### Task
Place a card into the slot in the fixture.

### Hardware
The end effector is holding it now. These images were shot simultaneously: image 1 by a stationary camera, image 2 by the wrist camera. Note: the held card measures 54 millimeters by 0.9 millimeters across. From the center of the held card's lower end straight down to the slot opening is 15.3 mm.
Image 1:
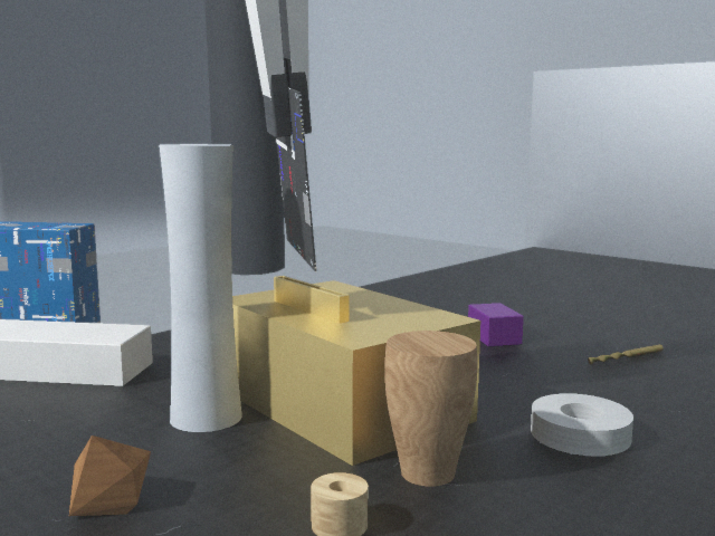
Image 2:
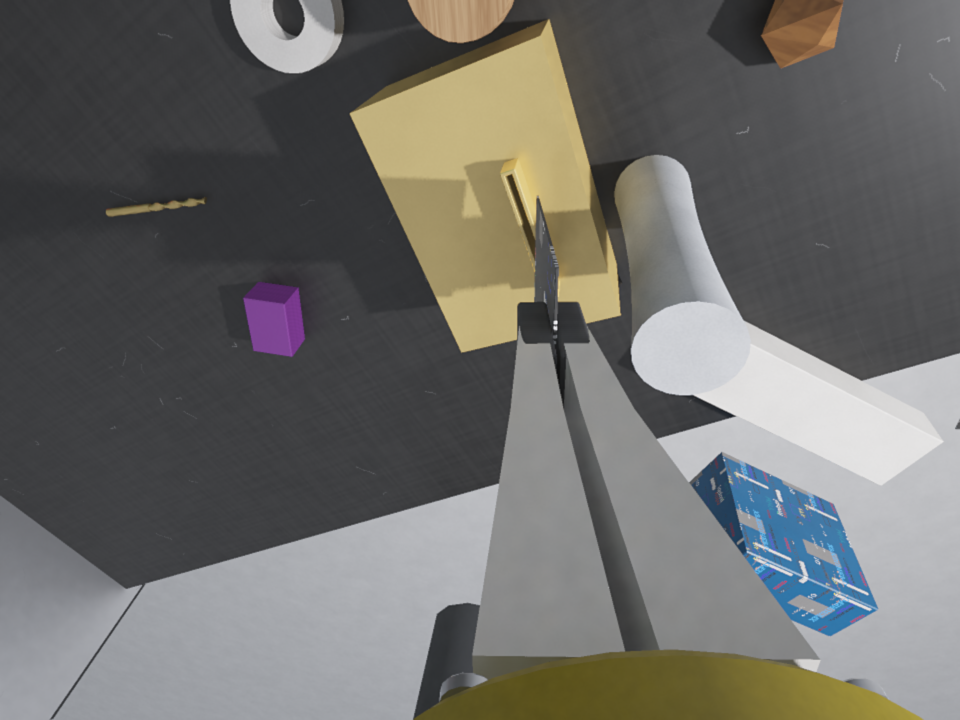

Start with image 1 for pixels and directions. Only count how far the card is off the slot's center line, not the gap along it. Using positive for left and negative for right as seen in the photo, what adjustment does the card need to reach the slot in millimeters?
-4.2 mm

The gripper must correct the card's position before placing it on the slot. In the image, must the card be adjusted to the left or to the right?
To the right

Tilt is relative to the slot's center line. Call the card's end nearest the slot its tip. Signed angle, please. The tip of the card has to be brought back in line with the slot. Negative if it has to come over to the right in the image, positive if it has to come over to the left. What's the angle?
5°

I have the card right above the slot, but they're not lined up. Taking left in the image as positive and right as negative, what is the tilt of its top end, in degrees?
5°

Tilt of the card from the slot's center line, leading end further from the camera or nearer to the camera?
Further

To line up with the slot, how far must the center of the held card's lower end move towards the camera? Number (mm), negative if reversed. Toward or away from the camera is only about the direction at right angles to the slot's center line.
+2.7

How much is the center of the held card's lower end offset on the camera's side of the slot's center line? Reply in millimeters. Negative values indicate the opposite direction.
-2.7

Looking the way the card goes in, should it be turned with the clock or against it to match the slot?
Against it

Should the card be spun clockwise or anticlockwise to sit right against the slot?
anticlockwise

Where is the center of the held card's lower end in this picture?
(300, 255)

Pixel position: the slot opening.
(309, 285)

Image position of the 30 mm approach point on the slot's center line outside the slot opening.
(308, 227)

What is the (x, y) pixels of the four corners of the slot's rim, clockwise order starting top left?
(277, 276), (282, 276), (344, 294), (339, 295)

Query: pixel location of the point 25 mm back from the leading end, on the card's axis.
(296, 208)

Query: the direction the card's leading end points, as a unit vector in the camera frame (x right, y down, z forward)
[0.06, 0.93, 0.36]

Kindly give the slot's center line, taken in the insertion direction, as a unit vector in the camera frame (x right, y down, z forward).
[-0.01, 0.98, 0.19]

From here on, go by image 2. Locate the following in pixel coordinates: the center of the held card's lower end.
(536, 264)

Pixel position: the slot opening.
(530, 239)

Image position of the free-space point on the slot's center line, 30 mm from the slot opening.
(524, 272)

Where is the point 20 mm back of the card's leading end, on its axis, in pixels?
(538, 281)

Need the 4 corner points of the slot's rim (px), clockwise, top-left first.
(504, 176), (512, 174), (554, 295), (547, 297)

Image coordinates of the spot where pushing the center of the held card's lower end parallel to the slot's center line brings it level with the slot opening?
(538, 247)

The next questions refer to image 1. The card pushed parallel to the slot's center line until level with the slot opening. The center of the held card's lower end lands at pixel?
(301, 284)
